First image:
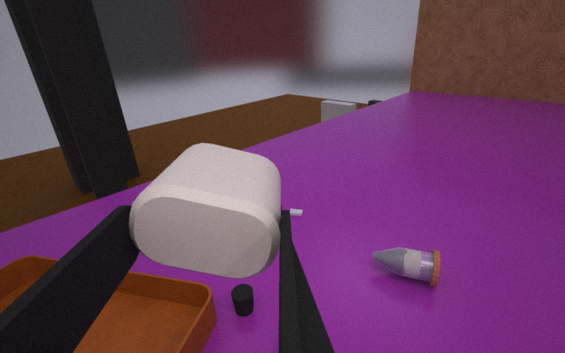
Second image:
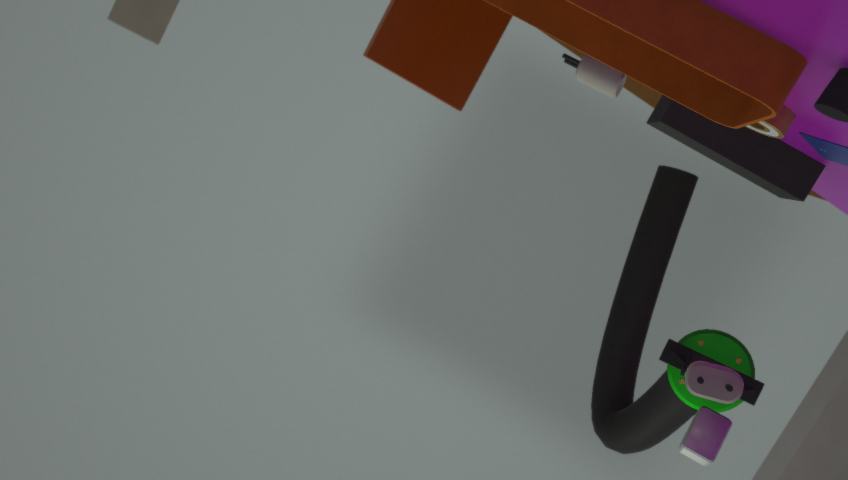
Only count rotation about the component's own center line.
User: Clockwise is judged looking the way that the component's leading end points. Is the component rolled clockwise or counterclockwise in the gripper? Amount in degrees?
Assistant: 12° clockwise

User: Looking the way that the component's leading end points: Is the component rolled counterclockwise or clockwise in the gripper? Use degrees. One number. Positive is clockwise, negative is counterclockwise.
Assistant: 12
